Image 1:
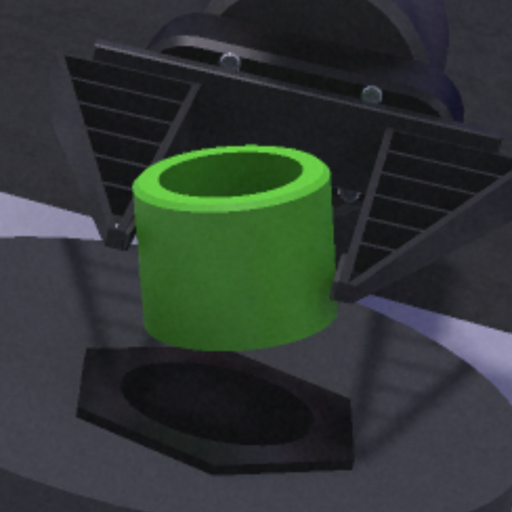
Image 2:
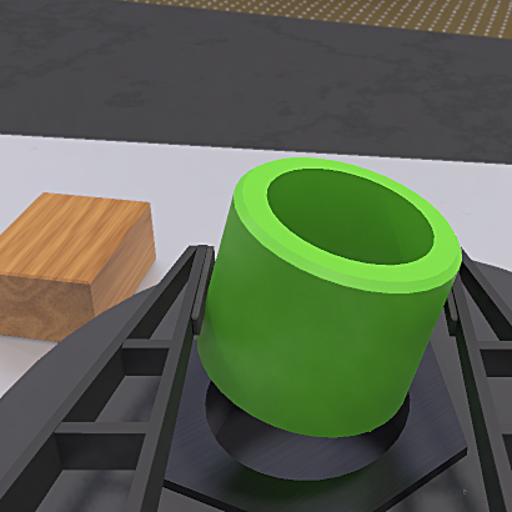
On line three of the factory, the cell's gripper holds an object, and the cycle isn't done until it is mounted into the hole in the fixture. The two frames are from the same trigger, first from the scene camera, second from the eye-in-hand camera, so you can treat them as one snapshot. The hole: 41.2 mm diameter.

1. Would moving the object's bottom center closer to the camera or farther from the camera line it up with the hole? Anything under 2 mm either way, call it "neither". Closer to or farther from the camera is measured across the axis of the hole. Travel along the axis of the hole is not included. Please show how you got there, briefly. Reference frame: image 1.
Image 1: bottom at [240, 316], hole at [217, 402]
Image 2: bottom at [304, 351], hole at [307, 394]
Let g be the gap along the axis, d the offset away from image 1's camera, and s the offset to the right in image 1
s ≈ 0.7 mm
In image 1 it looks 18.5 mm out along the axis: 0.93 g + 0.37 d = 18.5
In image 2 it looks 7.6 mm out along the axis: 0.71 g - 0.7 d - 0.02 s = 7.6
Solving: g = 17.3 mm, d = 6.6 mm
Answer: Closer
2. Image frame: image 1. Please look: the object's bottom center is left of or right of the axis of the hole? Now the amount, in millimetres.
Right, 0.7 mm
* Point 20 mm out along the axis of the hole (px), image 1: [237, 313]
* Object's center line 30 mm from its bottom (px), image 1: [230, 176]
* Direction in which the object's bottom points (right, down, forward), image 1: [0.09, 0.89, 0.45]
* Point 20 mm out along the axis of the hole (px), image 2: [307, 315]
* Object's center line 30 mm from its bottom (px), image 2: [350, 215]
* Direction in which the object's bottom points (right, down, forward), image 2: [-0.27, 0.88, 0.39]
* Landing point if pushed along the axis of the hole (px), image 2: [305, 420]
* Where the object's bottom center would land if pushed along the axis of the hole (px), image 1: [223, 392]
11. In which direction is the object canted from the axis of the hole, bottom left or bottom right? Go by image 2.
Left
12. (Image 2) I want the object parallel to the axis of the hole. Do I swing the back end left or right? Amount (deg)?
Left, 16 degrees
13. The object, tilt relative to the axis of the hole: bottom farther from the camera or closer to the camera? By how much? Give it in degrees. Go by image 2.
Closer, 1 degree
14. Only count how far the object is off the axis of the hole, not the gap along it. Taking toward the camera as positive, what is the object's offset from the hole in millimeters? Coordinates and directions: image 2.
6.7 mm
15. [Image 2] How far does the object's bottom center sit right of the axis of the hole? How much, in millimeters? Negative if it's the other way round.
-0.6
